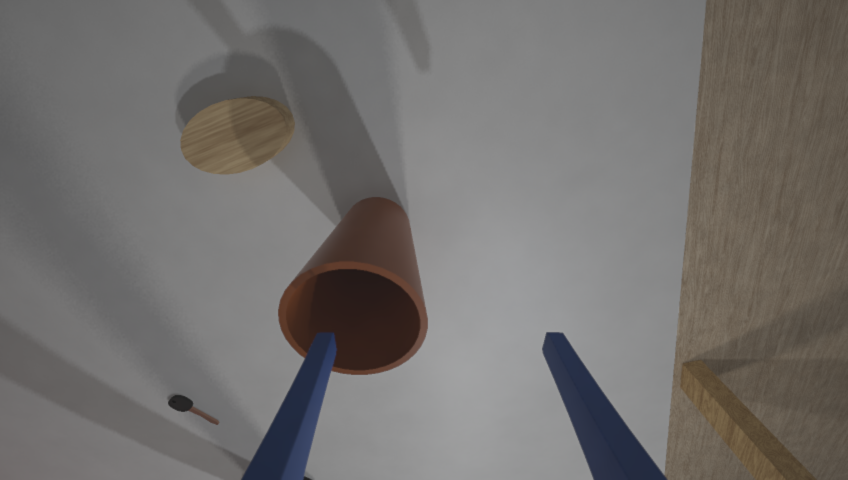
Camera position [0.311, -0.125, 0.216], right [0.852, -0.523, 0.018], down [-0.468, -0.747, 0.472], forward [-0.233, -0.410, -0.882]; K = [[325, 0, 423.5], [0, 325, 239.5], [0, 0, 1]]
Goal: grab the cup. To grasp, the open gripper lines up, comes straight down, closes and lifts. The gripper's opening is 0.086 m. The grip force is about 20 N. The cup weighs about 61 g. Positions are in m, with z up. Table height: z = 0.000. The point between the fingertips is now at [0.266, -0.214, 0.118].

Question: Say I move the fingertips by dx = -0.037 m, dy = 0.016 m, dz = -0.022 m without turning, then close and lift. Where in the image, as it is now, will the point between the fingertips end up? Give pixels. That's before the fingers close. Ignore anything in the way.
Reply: [353, 316]

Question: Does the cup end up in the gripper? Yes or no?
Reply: Yes

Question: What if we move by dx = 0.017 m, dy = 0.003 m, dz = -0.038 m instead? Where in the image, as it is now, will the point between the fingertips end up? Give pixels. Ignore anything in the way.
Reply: [461, 266]

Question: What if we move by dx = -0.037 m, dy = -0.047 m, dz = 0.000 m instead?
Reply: [423, 428]
